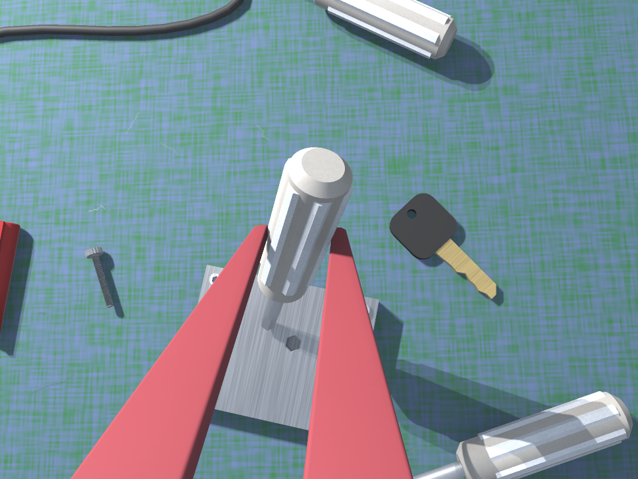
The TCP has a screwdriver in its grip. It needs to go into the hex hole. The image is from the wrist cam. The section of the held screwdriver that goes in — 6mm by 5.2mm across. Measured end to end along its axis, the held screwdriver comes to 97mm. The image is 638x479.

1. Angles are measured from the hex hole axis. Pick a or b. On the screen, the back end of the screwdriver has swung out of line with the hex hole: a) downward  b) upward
b

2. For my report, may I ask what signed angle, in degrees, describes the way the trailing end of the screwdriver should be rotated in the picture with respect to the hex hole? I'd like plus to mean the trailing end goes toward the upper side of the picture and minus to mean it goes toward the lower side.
-24°

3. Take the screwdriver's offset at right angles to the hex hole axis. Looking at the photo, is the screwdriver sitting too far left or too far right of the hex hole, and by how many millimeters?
Too far left, 9.9 mm

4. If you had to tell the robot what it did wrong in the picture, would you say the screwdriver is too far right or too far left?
I'd say it's too far left.

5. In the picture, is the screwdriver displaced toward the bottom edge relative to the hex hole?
No

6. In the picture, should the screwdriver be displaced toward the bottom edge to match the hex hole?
Yes

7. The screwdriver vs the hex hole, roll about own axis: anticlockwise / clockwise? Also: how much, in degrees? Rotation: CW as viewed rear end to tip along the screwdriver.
9° anticlockwise

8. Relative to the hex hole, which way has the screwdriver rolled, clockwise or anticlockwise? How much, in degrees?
9° anticlockwise

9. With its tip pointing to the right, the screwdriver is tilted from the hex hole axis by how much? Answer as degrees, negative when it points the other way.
-16

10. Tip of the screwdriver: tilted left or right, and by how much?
Left by 16°
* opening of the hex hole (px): (293, 343)
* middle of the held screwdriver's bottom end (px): (267, 324)
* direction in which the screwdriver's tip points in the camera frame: [-0.22, 0.55, 0.80]
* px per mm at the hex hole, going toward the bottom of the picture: 2.5
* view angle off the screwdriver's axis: 27°

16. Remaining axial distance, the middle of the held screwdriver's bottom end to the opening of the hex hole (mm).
Can't tell exactly when looking along the axis: probably 0 to 11 mm. A look from the side would help.
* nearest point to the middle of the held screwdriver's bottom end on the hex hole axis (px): (292, 343)
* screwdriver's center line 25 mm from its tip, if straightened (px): (257, 322)
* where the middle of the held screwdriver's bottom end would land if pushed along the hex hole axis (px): (268, 324)
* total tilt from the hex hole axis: 30°
